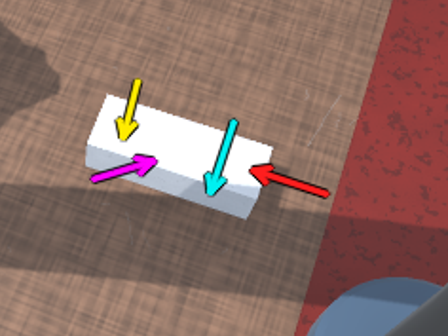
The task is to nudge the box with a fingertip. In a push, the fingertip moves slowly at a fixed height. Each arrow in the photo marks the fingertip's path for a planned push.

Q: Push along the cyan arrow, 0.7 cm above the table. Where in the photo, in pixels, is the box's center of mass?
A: (176, 156)

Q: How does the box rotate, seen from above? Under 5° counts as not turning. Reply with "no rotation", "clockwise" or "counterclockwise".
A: clockwise
